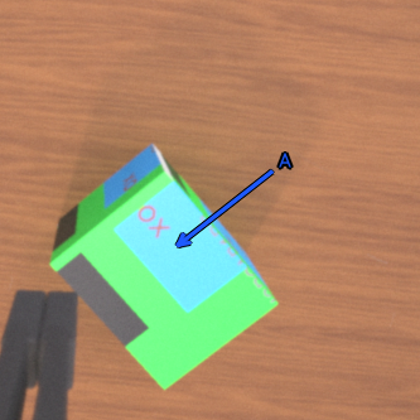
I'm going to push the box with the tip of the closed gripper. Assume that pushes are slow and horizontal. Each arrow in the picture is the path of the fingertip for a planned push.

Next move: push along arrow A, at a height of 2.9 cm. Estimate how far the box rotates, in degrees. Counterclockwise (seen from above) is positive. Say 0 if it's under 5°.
0
